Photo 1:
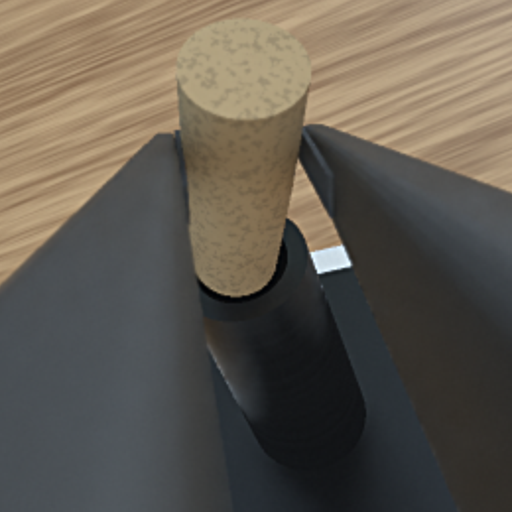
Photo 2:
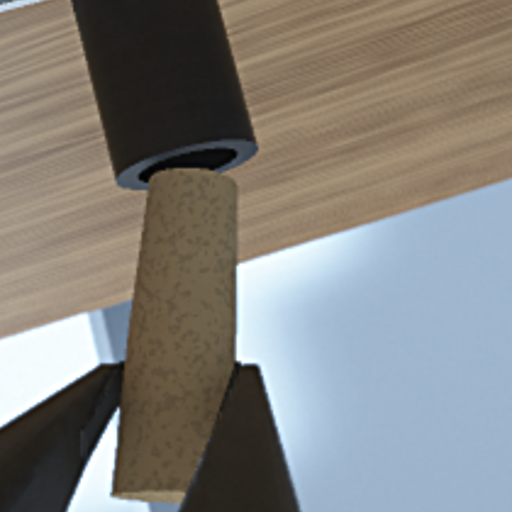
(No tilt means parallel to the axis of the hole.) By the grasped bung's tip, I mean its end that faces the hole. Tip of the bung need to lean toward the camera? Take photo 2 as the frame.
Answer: Yes
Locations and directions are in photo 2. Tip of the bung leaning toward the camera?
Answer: No
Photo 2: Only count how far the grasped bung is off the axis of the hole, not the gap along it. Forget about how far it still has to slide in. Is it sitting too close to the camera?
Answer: Yes
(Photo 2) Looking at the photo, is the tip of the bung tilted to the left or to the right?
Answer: To the right.
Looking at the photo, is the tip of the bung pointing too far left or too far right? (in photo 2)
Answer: It's pointing too far right.
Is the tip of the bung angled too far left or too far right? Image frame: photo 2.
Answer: Too far right
